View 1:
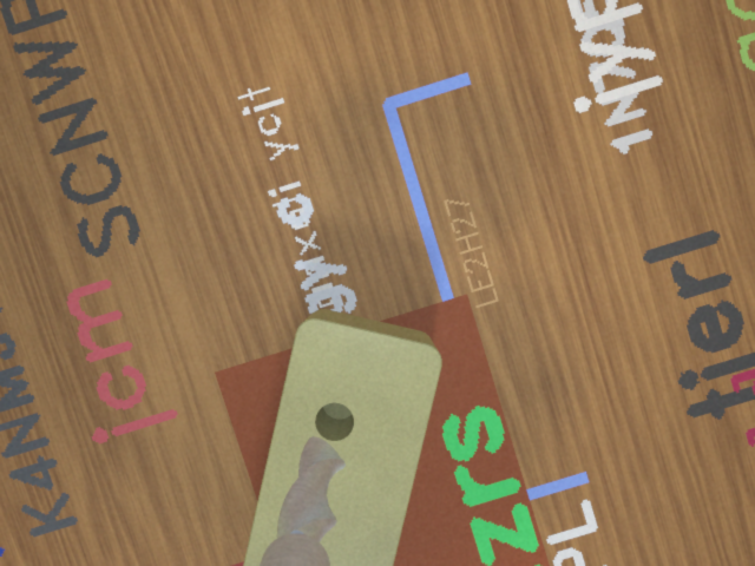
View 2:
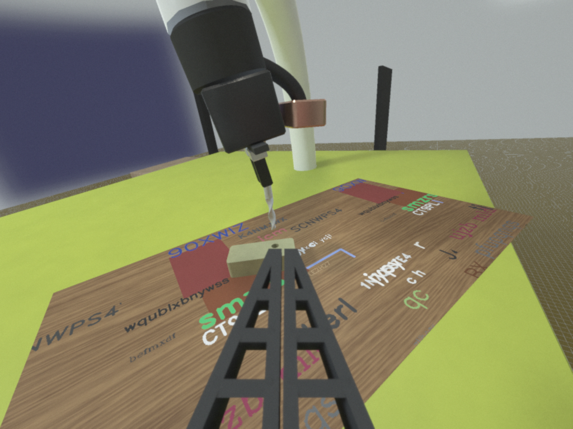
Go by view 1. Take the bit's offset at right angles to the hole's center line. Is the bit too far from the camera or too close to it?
Too close to the camera, by 2 mm.
